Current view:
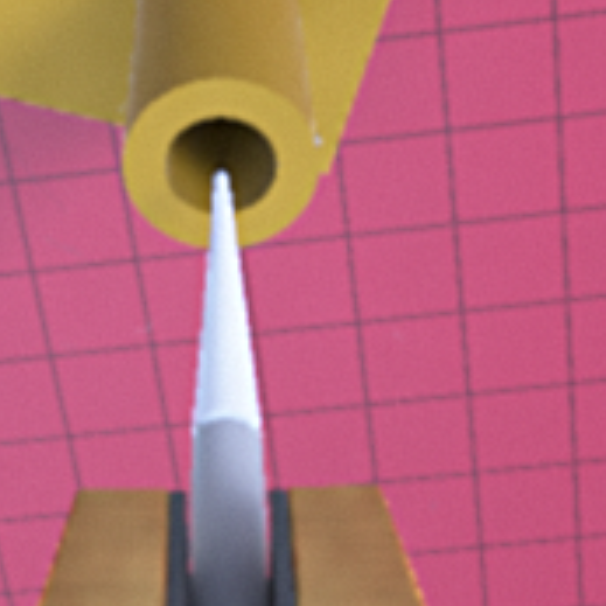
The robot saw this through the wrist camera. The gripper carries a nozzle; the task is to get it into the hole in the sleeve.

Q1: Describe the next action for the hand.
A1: It's lined up and straight, so guide it straight in.
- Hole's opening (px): (220, 166)
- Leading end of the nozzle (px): (221, 177)
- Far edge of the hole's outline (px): (221, 214)
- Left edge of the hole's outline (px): (164, 167)
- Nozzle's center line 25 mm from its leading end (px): (223, 307)

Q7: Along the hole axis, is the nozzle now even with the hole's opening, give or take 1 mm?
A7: No
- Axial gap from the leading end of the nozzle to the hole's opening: 3 mm
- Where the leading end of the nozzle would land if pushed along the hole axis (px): (220, 166)
